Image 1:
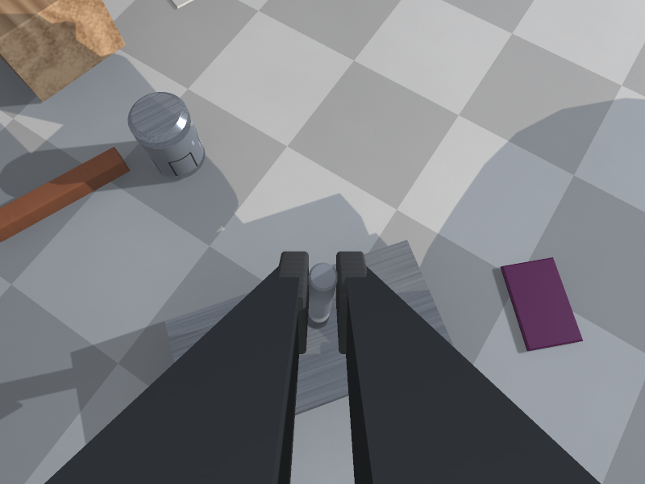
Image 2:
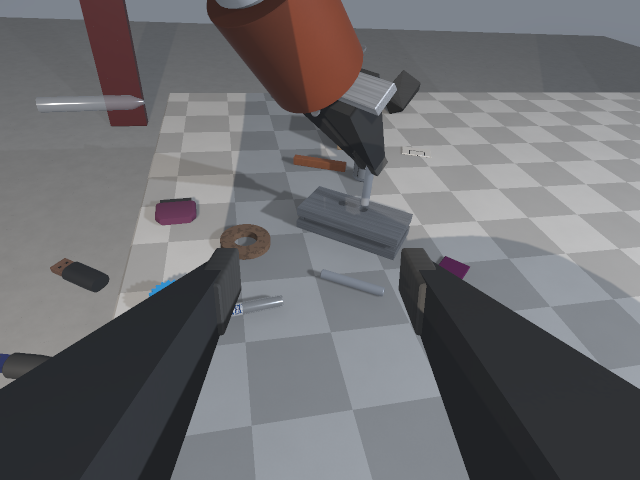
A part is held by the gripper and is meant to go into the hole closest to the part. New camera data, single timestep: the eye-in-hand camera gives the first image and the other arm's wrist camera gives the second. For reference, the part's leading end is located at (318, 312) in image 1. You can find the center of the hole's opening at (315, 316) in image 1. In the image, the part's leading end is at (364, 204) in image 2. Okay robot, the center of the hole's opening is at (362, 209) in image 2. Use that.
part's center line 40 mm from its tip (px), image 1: (322, 282)
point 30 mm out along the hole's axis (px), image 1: (314, 293)
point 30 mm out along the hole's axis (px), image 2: (367, 176)
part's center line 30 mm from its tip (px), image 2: (369, 172)
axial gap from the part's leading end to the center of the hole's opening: 0.0051 m
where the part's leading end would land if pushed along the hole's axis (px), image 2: (363, 209)
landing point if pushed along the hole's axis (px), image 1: (319, 315)
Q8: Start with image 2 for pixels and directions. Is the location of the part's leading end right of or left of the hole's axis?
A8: right
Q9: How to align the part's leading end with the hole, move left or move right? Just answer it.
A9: left
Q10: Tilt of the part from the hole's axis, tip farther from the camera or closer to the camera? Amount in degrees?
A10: farther, 3°
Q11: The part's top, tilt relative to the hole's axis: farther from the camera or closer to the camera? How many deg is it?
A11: closer, 3°
